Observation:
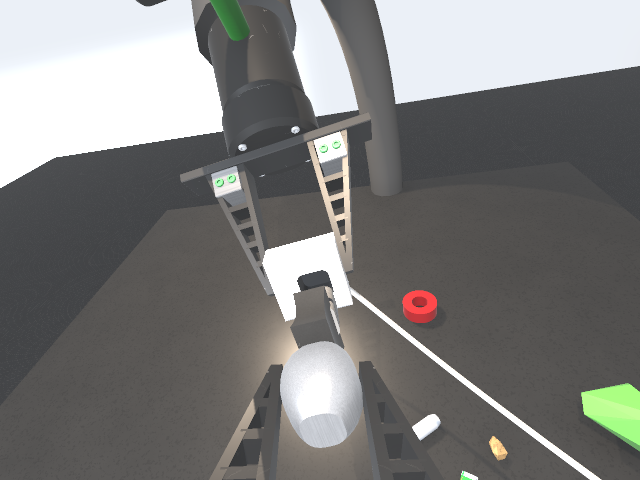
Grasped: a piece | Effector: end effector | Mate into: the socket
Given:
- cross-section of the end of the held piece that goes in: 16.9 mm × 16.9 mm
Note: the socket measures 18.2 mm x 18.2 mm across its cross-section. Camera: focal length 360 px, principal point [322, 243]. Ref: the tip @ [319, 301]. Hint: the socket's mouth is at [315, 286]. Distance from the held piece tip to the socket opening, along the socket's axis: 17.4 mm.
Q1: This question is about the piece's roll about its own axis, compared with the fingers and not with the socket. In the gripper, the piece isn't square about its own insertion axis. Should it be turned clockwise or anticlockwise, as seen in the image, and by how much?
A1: clockwise, 15°

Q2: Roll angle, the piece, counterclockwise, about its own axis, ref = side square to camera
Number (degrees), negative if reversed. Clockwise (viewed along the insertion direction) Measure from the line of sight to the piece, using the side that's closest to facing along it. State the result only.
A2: 14

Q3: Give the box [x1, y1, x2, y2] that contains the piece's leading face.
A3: [299, 285, 337, 317]

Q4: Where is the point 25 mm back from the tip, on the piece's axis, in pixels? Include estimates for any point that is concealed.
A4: [320, 333]

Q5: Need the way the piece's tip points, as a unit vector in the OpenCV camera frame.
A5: [-0.03, -0.43, 0.90]

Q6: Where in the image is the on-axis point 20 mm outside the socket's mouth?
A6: [315, 306]

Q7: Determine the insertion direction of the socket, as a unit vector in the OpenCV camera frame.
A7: [-0.03, -0.42, 0.91]

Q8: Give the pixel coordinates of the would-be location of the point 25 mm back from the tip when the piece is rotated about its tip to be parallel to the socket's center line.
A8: [319, 332]

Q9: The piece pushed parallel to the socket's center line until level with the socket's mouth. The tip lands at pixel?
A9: [318, 283]

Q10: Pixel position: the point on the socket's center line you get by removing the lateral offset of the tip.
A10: [315, 303]
